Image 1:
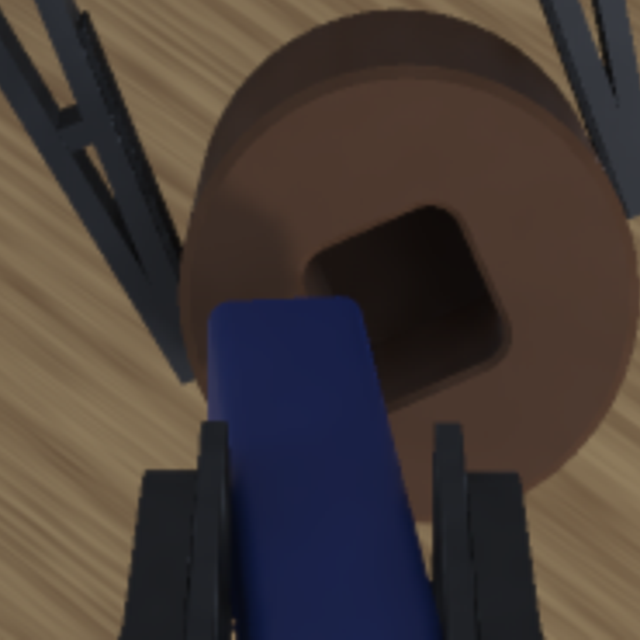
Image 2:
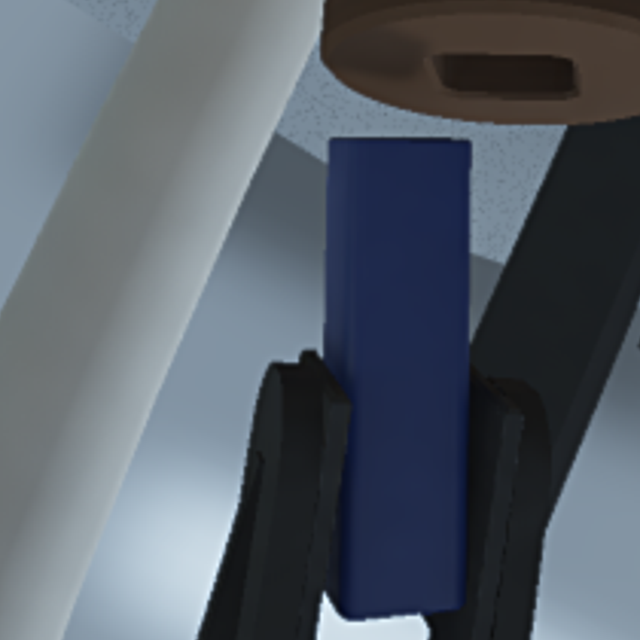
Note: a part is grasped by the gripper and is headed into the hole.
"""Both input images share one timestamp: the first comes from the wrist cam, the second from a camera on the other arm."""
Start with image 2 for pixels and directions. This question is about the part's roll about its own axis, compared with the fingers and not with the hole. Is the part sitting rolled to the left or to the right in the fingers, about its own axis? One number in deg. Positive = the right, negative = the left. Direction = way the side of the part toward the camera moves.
1
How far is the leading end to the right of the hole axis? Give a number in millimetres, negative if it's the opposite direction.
-9.9
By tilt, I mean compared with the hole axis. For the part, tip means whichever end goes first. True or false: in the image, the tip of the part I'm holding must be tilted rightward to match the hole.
True
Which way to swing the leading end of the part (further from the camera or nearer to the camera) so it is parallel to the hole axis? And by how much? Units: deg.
further, 14 deg
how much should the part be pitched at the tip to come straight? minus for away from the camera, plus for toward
-14°
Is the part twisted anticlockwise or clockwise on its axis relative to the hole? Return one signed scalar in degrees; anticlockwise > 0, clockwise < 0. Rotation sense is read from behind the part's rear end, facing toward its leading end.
-24
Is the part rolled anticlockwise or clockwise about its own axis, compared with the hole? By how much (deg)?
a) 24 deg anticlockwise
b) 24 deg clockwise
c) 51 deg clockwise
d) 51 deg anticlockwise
b
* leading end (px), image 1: (284, 365)
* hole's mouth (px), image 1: (403, 307)
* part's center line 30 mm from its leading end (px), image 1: (328, 605)
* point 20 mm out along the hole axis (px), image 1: (412, 387)
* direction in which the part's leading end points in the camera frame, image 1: [-0.09, -0.26, 0.96]
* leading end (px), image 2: (398, 137)
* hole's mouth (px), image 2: (504, 78)
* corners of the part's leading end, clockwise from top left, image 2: (324, 137), (350, 136), (476, 138), (440, 138)
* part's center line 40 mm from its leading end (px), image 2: (391, 568)
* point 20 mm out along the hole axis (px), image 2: (494, 283)
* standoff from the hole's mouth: 6.6 mm
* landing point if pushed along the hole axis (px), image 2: (403, 72)
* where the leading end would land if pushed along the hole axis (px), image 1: (285, 340)
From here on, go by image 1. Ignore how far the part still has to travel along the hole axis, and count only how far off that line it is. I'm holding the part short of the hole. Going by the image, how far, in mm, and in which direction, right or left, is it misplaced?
9.6 mm, left
